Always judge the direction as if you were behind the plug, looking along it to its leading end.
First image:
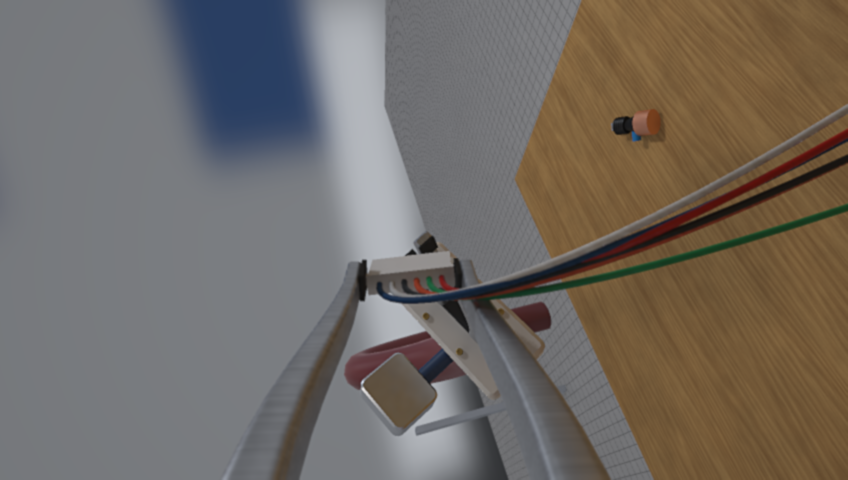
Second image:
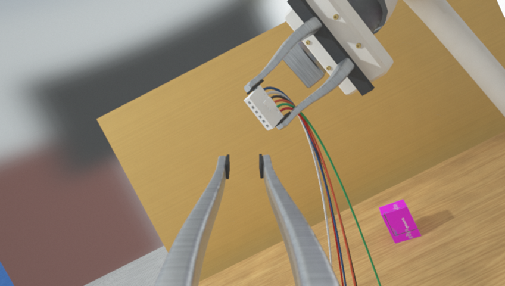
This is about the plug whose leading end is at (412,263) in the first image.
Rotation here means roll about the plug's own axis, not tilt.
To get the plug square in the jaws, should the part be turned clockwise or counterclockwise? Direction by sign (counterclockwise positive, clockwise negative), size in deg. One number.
-7
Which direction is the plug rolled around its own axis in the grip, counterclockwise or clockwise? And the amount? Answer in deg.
7° counterclockwise
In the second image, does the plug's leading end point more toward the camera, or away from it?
Toward
